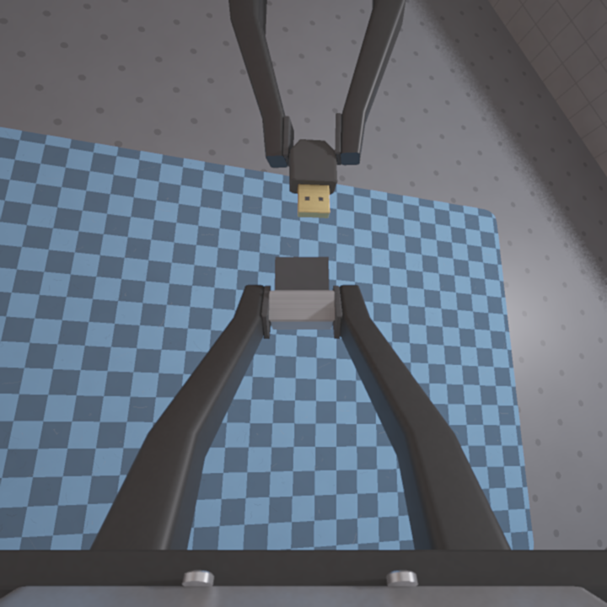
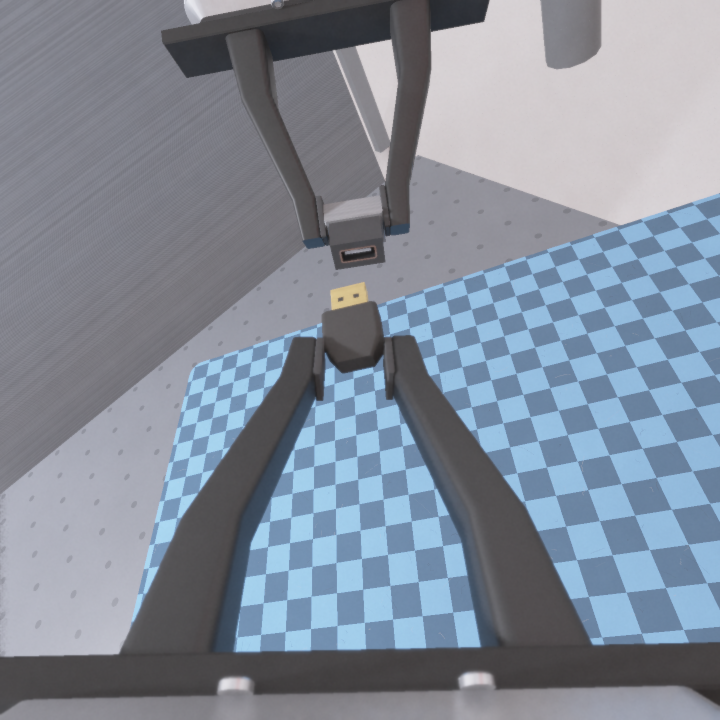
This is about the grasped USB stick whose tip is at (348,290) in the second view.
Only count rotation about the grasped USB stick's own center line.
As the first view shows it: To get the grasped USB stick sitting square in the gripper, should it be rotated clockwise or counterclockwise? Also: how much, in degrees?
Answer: Counterclockwise, 13.5 deg
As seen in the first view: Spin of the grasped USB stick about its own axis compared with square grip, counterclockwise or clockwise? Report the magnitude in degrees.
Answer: Clockwise, 13.5 deg
